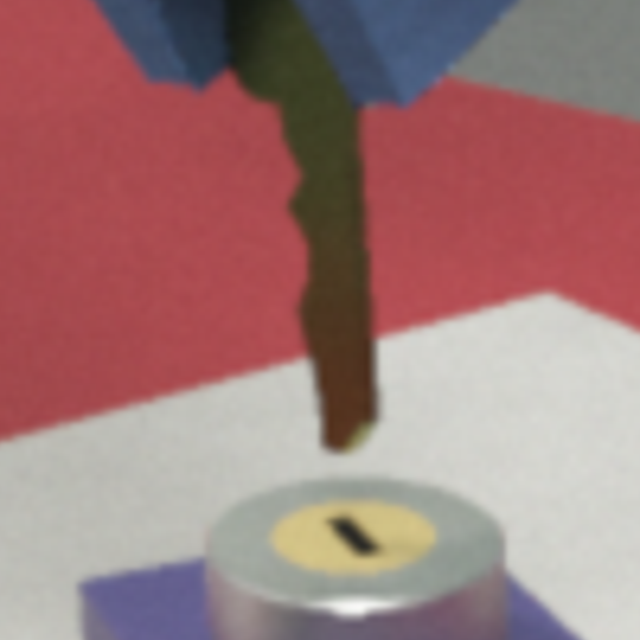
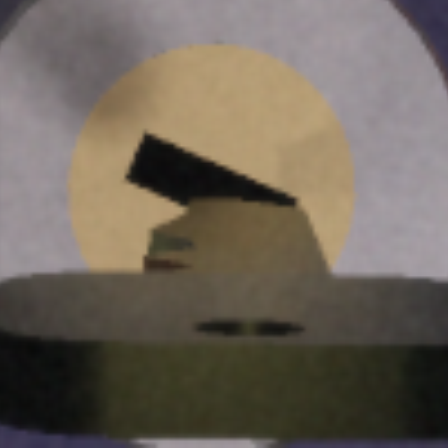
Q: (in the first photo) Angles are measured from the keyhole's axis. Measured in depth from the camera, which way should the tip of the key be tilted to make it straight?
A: Away from the camera

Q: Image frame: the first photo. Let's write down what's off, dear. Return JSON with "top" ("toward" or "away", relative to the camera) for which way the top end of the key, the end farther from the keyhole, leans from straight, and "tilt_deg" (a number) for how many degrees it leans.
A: {"top": "away", "tilt_deg": 7}

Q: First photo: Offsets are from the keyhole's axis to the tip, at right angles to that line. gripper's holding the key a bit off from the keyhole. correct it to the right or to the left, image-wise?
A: to the right

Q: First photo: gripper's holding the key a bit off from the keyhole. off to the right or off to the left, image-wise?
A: to the left

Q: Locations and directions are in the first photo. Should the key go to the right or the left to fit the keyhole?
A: It should go to the right.
